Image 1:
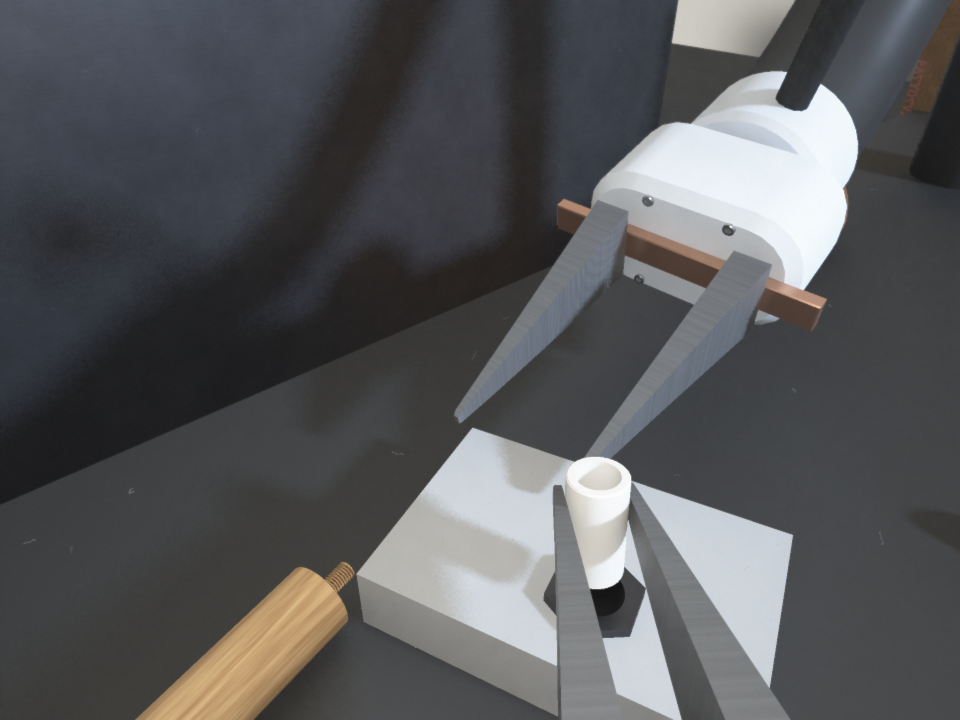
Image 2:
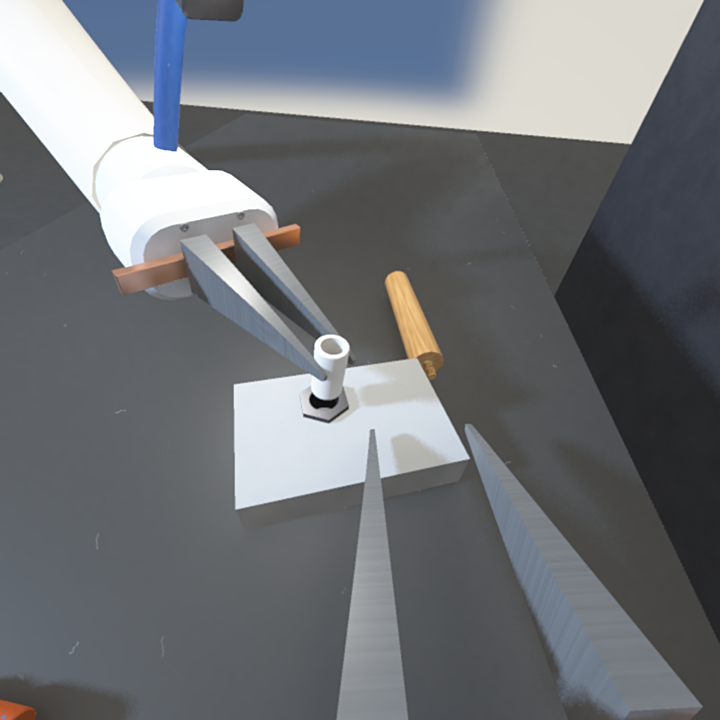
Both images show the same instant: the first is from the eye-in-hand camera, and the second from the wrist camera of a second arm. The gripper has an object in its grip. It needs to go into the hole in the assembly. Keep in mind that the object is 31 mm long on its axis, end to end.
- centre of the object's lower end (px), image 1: [593, 565]
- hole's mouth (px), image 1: [595, 590]
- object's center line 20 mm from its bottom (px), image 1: [596, 508]
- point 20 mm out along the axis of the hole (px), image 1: [603, 542]
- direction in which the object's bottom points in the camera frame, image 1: [0.04, 0.88, 0.48]
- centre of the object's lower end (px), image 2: [326, 387]
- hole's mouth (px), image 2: [323, 399]
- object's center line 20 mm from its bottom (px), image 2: [330, 361]
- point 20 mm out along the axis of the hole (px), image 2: [323, 373]
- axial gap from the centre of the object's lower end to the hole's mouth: 9.4 mm
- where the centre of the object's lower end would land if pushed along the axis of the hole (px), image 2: [326, 398]
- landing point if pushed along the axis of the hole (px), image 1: [589, 587]
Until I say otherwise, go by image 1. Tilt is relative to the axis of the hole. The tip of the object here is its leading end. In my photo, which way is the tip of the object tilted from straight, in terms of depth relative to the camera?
Toward the camera
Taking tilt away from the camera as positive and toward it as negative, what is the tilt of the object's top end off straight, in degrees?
+5°
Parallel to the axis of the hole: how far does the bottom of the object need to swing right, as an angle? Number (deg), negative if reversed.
-4
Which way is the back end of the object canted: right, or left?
It's canted left.
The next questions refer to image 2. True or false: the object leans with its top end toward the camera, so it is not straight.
True
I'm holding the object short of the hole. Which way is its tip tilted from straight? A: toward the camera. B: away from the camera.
B
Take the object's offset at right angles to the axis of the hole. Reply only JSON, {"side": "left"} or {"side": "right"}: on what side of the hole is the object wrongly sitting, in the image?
{"side": "right"}
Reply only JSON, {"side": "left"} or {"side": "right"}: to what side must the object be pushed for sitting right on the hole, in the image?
{"side": "left"}
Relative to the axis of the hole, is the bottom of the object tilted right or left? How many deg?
6° left
